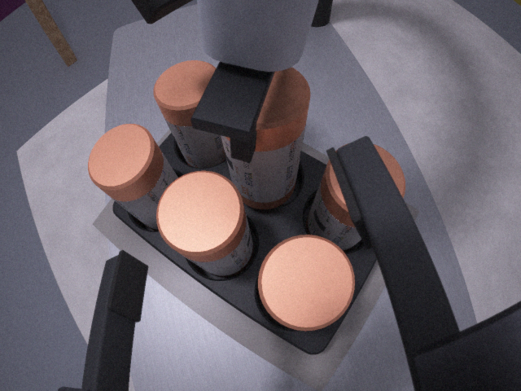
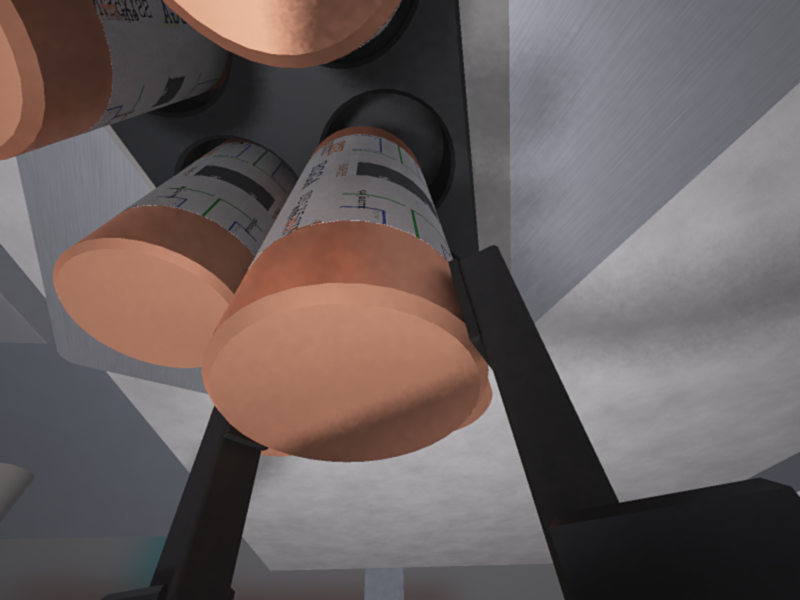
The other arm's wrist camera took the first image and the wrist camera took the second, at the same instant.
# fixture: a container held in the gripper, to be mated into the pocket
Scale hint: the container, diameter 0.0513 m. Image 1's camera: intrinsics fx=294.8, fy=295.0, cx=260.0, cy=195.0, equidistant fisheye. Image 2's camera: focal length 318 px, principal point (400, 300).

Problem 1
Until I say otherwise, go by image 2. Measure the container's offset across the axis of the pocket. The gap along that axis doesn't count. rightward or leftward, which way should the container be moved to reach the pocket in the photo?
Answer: rightward

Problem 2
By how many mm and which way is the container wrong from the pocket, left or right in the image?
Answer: 8.9 mm left

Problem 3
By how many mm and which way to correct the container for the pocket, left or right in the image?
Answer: 8.9 mm right

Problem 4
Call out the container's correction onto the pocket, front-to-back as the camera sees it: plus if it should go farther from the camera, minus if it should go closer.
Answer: -6.0 mm

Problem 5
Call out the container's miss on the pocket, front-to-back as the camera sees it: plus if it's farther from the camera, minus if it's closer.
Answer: +6.0 mm
